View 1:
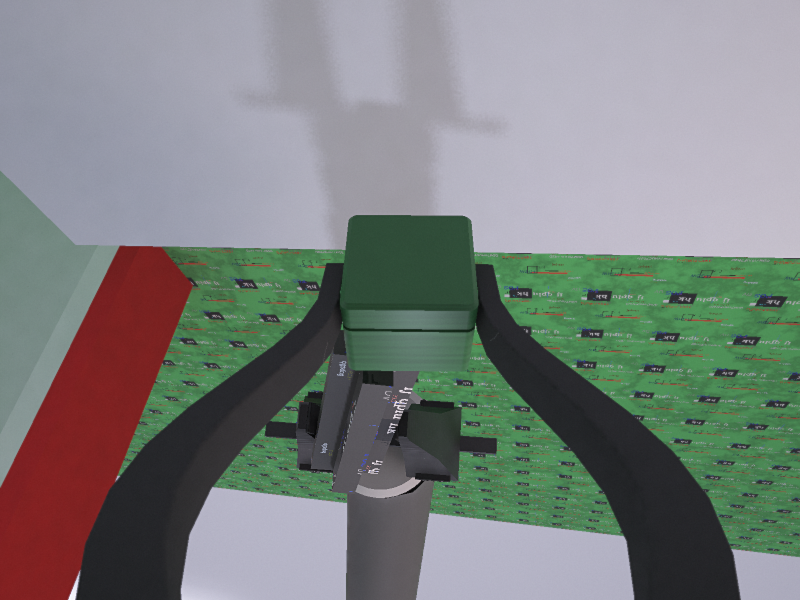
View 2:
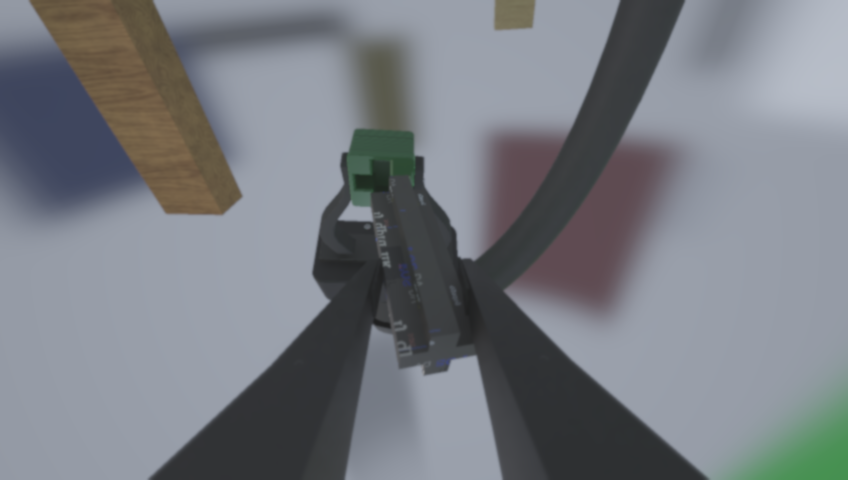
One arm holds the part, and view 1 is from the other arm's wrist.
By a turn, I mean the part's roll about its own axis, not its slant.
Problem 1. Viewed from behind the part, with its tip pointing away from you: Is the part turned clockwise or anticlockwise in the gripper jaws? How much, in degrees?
5° clockwise
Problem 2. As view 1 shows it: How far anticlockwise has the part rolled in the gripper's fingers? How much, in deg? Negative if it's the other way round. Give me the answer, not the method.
5
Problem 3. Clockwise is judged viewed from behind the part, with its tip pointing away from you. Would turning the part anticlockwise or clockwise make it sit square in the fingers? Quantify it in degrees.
5° anticlockwise
